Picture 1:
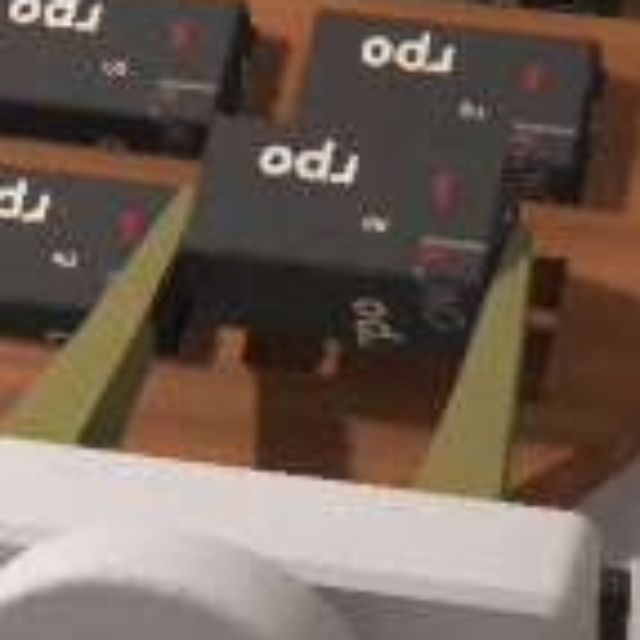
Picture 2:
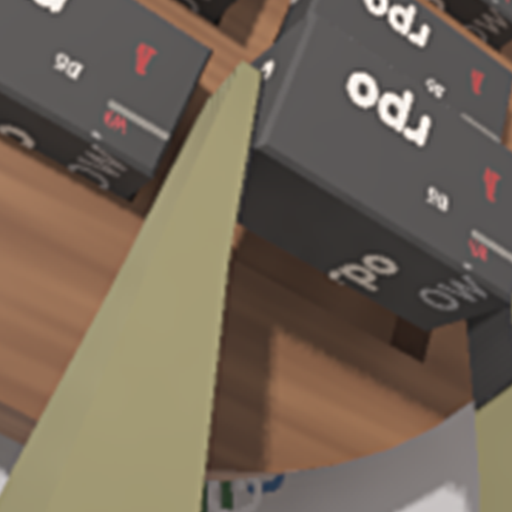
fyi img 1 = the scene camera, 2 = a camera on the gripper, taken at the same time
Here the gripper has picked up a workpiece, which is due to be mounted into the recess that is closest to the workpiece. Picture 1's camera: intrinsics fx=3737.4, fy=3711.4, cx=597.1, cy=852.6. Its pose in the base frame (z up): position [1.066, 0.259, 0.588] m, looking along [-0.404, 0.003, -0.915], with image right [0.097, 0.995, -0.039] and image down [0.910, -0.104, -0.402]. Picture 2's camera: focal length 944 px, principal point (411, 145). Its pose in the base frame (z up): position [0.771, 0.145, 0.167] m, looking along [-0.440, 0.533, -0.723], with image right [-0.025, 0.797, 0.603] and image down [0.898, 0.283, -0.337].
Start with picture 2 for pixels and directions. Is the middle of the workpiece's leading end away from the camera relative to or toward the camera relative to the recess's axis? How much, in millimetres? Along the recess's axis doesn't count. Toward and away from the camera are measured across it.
4.3 mm toward
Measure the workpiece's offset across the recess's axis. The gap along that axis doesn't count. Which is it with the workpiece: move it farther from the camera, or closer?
Move it farther from the camera, 4.3 mm.
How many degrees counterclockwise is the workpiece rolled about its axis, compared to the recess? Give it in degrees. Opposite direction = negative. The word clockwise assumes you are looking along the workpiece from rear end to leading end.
0
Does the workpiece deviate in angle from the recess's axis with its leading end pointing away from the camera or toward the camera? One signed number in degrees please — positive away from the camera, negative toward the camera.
0
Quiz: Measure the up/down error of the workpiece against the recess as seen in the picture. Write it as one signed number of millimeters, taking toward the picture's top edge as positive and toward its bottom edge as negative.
+5.7 mm
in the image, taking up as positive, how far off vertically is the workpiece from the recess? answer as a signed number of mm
+5.7 mm
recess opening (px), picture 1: (405, 311)
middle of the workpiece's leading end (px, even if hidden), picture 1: (360, 277)
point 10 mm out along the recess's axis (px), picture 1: (400, 281)
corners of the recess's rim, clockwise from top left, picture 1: (273, 222), (569, 259), (539, 403), (239, 364)
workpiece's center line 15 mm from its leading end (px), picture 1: (352, 230)
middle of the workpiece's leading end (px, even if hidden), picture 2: (334, 202)
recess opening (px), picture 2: (336, 235)
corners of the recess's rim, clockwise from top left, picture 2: (246, 103), (455, 235), (423, 364), (189, 235)
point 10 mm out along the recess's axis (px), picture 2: (365, 221)
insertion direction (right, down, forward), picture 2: [-0.60, 0.34, 0.72]
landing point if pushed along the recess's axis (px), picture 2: (307, 217)
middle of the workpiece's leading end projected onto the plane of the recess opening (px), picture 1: (366, 306)
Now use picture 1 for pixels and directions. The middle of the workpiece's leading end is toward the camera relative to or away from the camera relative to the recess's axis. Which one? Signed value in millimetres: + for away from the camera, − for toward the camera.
2.5
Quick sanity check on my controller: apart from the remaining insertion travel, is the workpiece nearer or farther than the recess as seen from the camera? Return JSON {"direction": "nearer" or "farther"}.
{"direction": "farther"}
